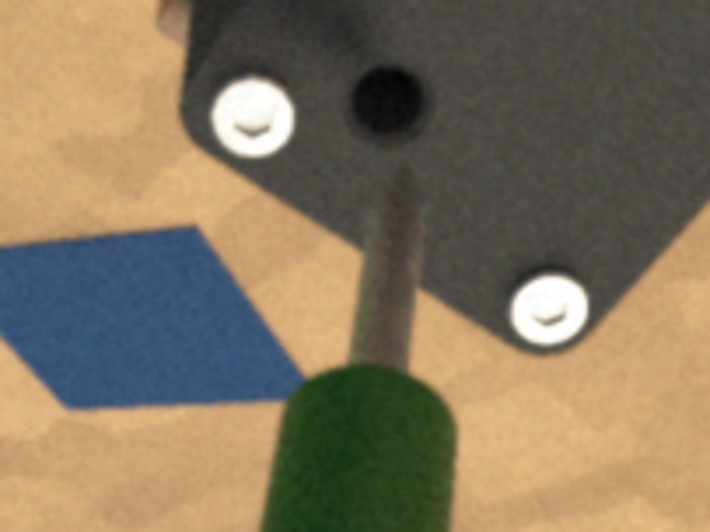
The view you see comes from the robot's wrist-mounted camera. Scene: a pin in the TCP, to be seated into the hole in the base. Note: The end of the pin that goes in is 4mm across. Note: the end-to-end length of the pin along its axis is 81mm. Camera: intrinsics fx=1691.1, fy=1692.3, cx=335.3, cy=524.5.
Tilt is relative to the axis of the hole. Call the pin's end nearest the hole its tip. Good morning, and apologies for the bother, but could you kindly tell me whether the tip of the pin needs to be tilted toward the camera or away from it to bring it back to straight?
Away
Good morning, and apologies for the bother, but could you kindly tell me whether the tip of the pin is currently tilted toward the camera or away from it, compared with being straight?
Toward
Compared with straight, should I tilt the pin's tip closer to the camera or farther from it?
Farther from the camera.
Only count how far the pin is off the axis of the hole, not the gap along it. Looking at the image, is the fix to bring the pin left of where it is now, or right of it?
The fix is to bring it left.
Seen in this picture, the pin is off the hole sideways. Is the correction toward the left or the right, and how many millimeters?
Toward the left, 0.6 mm
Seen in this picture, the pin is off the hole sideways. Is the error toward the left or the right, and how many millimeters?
Toward the right, 0.6 mm
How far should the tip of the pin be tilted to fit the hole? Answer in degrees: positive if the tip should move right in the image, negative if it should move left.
-8°
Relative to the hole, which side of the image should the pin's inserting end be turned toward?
Left
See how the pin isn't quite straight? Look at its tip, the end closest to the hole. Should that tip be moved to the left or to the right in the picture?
Left
